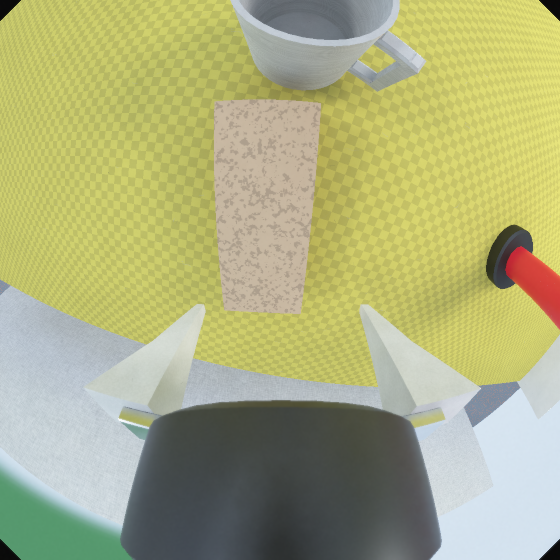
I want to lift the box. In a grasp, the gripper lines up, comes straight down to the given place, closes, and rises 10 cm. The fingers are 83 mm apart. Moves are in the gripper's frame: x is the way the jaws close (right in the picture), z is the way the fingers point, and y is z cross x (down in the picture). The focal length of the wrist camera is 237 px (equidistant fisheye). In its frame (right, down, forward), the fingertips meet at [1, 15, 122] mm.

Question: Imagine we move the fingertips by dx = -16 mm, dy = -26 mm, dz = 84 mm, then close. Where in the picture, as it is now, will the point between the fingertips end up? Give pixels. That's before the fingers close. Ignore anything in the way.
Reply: [261, 213]

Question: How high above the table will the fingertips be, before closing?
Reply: 27 mm

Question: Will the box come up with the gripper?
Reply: Yes
